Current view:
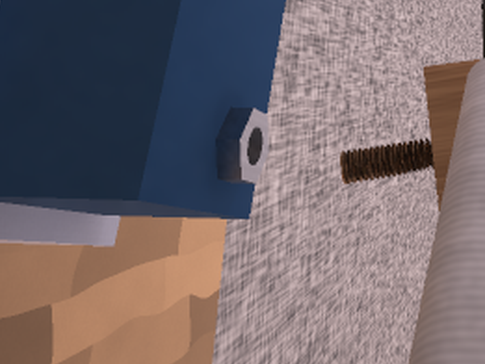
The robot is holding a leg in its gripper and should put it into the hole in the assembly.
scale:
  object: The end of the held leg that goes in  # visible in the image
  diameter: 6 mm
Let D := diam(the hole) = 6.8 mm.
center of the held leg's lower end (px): [343, 167]
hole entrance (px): [255, 146]
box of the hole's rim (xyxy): [247, 126, 262, 165]
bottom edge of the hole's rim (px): [252, 165]
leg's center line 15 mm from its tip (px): [430, 153]
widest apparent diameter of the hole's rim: 39 px
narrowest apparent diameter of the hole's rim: 14 px

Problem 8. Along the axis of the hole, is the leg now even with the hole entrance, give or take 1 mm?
no
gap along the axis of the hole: 16.8 mm
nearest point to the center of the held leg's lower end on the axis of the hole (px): [350, 148]
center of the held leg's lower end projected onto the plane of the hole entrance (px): [245, 165]

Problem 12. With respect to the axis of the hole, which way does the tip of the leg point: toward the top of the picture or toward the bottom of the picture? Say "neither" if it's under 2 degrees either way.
down

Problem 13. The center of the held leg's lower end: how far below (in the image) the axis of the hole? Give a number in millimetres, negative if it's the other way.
3.3

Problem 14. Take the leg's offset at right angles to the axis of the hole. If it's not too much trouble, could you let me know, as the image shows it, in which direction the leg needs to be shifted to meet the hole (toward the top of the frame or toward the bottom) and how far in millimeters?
Toward the top of the frame, 3.3 mm

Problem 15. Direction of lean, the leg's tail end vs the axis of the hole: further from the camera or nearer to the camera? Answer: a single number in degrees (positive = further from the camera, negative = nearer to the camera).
6.0

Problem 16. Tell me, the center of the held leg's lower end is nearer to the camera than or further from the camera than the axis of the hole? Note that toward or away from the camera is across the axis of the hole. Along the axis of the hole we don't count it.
nearer
